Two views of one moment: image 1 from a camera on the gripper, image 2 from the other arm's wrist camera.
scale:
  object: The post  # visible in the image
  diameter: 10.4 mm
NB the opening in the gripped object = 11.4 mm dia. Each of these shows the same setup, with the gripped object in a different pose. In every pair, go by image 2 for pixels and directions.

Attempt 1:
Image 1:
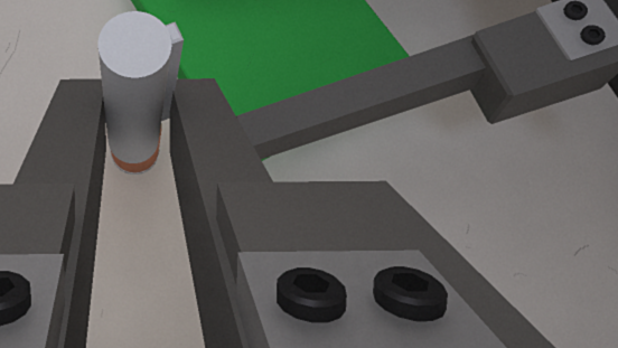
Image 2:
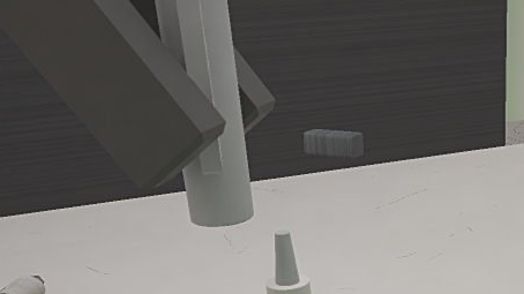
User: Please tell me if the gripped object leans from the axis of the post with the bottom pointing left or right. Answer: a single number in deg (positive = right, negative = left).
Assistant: 0
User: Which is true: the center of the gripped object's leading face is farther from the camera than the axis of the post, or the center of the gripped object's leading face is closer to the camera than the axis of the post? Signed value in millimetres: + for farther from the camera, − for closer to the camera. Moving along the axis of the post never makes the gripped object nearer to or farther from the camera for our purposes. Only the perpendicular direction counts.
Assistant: 6.3
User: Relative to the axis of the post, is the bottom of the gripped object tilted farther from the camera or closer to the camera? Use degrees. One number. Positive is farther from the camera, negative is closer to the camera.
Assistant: 0
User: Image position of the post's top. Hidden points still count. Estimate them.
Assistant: (282, 232)
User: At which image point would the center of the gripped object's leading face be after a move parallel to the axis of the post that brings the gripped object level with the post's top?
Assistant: (224, 229)
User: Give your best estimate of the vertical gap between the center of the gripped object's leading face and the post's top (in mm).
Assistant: 2.5 mm

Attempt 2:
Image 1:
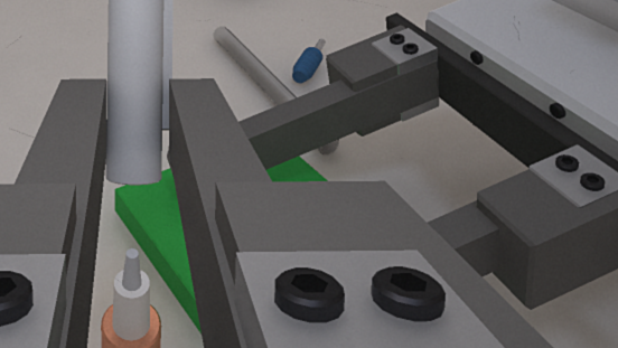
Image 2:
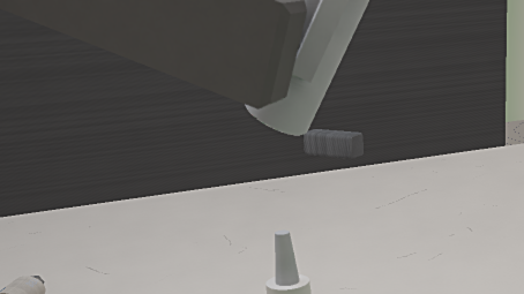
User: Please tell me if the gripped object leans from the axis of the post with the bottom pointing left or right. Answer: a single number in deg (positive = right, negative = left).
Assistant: -28
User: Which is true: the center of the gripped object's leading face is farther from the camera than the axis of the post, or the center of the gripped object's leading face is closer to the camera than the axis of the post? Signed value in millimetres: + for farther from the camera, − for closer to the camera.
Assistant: -0.7
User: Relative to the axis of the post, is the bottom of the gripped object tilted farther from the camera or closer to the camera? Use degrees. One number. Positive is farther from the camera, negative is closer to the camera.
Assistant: 14
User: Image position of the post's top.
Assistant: (282, 232)
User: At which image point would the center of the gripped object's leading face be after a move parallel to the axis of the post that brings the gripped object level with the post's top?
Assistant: (288, 232)
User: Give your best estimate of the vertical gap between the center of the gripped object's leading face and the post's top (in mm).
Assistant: 23.6 mm

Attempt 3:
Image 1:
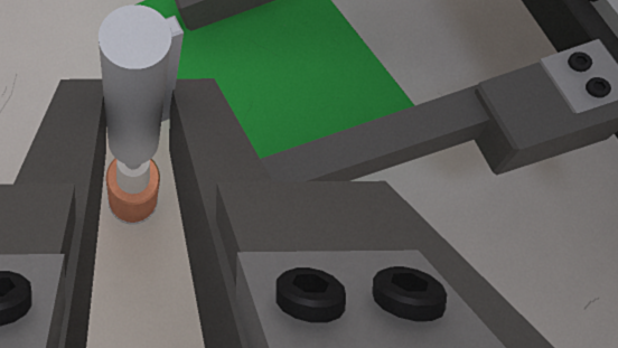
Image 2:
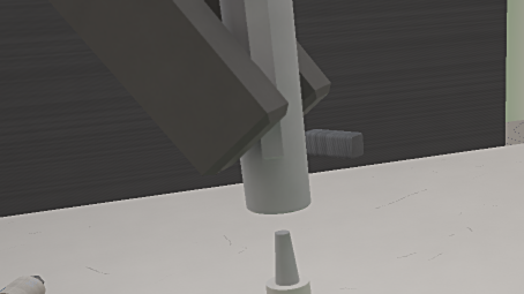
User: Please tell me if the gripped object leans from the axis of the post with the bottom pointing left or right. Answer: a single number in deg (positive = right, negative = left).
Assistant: 0
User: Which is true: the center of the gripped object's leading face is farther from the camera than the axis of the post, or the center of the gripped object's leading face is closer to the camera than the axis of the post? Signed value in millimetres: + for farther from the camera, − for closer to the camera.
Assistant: 0.0
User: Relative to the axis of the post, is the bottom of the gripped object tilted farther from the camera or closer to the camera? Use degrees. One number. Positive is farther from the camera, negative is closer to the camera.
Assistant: 0
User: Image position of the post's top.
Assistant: (282, 232)
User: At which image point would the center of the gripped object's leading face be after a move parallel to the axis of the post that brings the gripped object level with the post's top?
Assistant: (282, 232)
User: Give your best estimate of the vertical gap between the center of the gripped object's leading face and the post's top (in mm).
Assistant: 5.8 mm

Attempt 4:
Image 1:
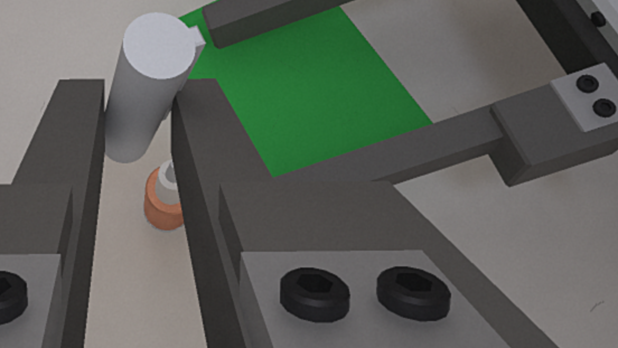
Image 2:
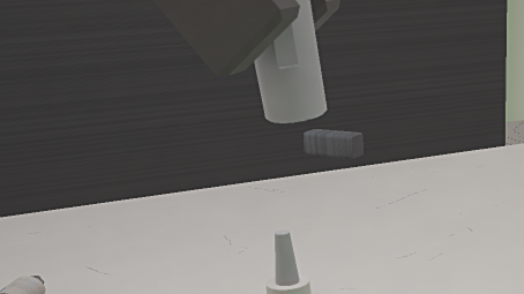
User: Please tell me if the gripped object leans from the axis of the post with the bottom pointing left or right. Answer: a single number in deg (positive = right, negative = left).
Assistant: 5
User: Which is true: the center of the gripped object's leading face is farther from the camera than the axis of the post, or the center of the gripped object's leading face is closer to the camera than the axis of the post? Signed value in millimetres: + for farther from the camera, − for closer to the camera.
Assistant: 13.7
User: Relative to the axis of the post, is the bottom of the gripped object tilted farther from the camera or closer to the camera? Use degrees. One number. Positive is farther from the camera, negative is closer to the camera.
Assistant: 6
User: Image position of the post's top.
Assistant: (282, 232)
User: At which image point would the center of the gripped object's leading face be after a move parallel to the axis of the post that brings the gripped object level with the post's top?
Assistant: (306, 212)
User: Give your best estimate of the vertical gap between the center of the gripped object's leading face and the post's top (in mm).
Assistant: 21.6 mm
